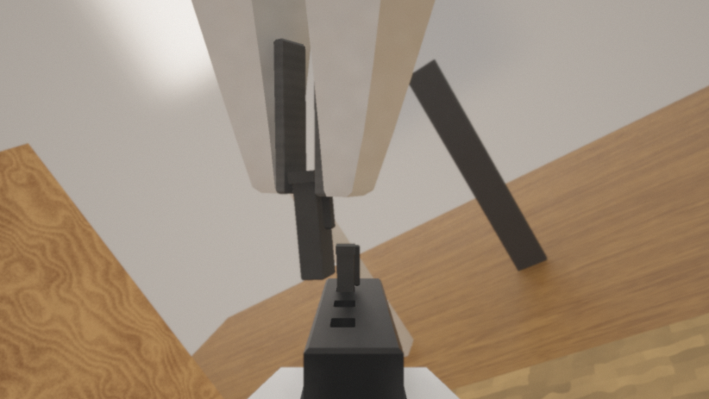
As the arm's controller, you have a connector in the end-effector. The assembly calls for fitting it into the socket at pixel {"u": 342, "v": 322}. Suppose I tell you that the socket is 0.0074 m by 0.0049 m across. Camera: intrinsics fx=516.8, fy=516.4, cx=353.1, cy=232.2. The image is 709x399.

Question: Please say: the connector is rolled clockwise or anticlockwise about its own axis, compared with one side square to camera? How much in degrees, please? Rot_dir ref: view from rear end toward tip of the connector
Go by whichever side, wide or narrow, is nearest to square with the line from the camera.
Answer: clockwise, 20 deg

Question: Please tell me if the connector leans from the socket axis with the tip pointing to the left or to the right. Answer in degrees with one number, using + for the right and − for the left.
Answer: +5

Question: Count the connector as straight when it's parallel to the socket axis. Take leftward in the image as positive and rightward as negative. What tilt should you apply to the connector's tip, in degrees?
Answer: 5°

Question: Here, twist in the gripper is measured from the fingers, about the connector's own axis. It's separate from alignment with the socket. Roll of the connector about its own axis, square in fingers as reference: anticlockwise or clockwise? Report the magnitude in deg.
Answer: anticlockwise, 19 deg

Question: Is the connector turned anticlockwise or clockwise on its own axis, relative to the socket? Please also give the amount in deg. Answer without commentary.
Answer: clockwise, 16 deg

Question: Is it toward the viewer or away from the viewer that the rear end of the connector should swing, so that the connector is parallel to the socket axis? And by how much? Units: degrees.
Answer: 0 deg

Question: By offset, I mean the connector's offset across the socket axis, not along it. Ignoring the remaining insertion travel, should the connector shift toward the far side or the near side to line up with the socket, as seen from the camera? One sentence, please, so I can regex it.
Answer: It should shift toward the far side.

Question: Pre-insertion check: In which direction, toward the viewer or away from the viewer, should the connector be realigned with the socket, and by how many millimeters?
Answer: Away from the viewer, 4.5 mm

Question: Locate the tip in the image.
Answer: (318, 277)

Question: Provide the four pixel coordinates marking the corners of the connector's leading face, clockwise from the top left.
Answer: (300, 281), (313, 274), (336, 273), (324, 280)

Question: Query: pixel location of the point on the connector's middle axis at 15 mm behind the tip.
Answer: (311, 195)

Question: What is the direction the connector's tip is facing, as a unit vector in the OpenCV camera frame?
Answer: [0.08, 0.99, 0.08]

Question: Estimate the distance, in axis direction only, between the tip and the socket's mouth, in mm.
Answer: 9.7 mm

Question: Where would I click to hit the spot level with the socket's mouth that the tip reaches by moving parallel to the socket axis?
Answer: (319, 328)

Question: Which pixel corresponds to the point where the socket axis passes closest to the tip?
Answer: (342, 273)
